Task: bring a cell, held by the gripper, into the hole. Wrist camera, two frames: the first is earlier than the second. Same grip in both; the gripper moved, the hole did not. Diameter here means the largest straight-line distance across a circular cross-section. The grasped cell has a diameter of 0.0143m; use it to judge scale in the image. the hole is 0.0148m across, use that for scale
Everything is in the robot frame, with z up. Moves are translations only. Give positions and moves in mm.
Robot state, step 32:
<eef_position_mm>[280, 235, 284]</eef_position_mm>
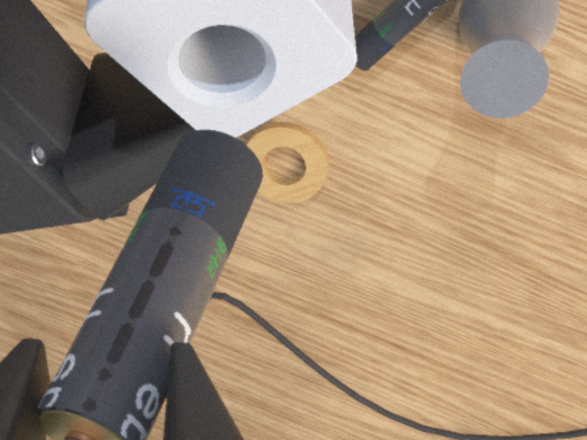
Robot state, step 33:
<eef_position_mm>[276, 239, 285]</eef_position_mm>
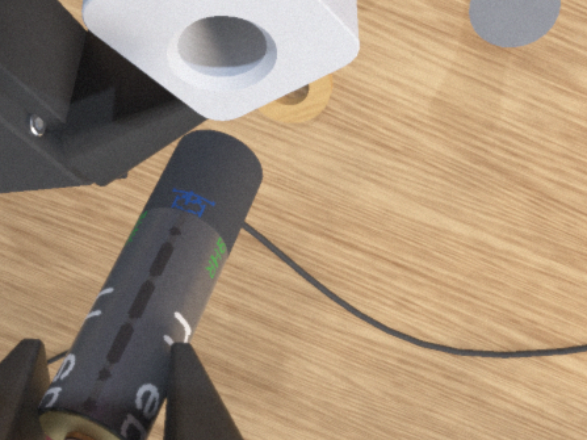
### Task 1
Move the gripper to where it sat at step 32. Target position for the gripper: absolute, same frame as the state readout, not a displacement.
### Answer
[280, 235, 284]
